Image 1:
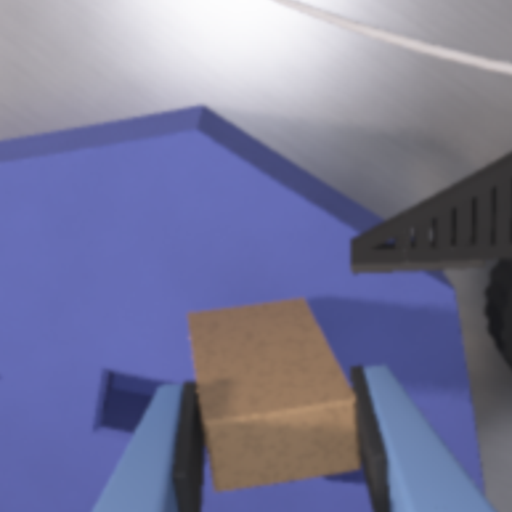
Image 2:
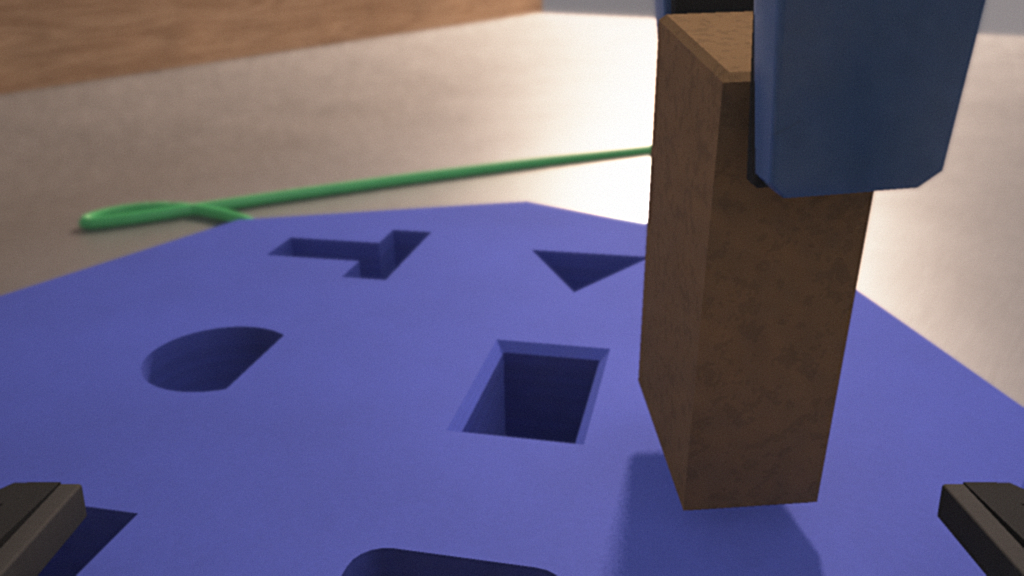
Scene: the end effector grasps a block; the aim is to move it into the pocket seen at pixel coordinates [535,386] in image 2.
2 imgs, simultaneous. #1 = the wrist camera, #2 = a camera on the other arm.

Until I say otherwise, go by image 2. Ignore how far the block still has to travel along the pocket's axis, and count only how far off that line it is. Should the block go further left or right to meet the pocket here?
left
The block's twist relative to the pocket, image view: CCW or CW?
CCW
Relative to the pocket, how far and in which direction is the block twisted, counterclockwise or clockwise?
It's twisted 17° counterclockwise.
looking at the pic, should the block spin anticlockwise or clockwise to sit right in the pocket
clockwise
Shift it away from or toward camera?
Away
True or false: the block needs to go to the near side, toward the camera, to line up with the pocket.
False
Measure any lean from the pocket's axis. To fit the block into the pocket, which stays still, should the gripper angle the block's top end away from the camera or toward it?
Angle the top end 6 degrees away from the camera.
